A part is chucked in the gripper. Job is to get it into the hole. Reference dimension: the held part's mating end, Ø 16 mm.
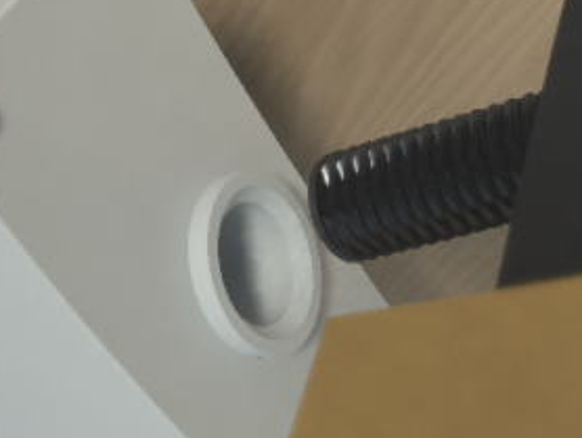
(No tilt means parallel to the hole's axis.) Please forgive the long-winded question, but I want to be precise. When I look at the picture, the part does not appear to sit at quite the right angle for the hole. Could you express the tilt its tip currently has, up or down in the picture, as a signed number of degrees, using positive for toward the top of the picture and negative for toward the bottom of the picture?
-3°

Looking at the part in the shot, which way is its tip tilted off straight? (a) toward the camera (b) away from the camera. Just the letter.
b

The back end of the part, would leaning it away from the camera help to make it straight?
Yes

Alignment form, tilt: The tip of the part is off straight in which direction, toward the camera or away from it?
The tip is off straight by 3° away from the camera.

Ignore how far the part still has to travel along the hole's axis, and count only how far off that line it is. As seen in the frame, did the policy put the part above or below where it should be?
Above

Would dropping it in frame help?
Yes

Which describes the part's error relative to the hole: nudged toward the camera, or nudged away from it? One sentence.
It's nudged away from the camera.

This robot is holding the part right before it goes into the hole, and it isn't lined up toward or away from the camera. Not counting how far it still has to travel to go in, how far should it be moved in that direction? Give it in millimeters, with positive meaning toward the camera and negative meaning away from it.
+7.7 mm
